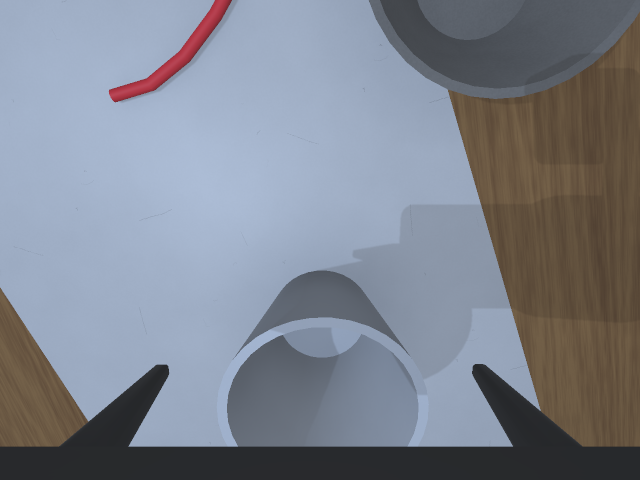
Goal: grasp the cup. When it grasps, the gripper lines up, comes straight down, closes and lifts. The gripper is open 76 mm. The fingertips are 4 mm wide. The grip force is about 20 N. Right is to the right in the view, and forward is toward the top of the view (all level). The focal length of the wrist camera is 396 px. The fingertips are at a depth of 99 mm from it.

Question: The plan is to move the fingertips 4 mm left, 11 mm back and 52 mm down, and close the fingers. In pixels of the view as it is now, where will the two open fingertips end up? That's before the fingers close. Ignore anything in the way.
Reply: [210, 315] and [408, 315]

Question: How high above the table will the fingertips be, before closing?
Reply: 53 mm

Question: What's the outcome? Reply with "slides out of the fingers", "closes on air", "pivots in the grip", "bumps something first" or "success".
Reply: slides out of the fingers

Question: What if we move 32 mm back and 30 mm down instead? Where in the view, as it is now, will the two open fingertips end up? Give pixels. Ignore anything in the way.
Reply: [210, 400] and [430, 399]

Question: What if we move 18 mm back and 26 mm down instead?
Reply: [203, 371] and [437, 370]
